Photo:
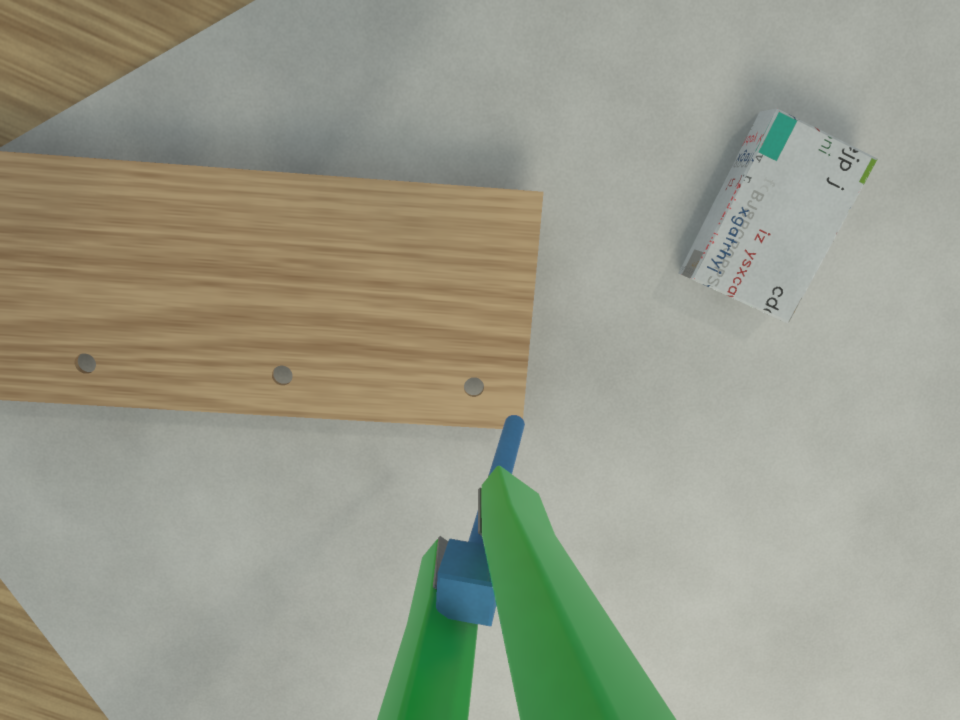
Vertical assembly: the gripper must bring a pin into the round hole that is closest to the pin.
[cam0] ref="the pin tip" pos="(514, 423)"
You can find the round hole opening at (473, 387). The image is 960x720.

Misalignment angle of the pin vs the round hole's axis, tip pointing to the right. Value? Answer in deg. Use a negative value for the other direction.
+15
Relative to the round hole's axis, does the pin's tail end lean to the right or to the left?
left
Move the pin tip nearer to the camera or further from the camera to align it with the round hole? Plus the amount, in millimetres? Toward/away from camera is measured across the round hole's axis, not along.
further, 0.3 mm
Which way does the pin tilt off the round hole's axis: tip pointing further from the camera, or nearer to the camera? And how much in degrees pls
nearer, 10 deg
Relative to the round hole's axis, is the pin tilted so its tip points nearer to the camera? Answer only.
yes
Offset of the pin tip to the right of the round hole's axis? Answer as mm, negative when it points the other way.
+8.1
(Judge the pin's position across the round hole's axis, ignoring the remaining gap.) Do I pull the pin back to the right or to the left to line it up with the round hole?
left
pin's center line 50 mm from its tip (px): (470, 579)
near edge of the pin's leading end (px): (512, 414)
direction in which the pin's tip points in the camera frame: [0.18, -0.43, 0.88]
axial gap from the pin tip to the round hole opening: 35.6 mm
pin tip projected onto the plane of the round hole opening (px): (503, 380)
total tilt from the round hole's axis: 18 deg
